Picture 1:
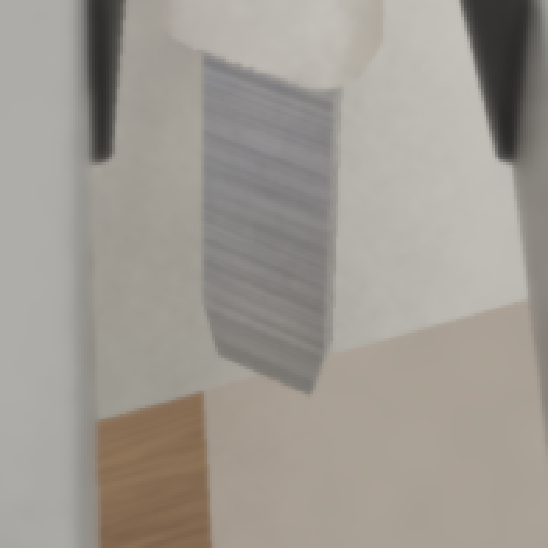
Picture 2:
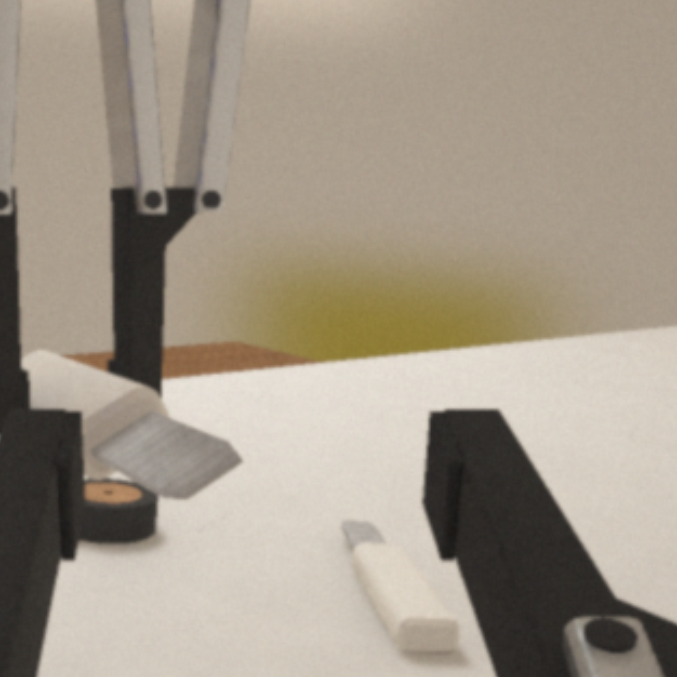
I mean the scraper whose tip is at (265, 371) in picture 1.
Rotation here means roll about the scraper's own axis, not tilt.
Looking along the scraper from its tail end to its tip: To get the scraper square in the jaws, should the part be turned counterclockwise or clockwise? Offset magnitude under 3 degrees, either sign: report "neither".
counterclockwise

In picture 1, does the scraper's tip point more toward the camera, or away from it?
away
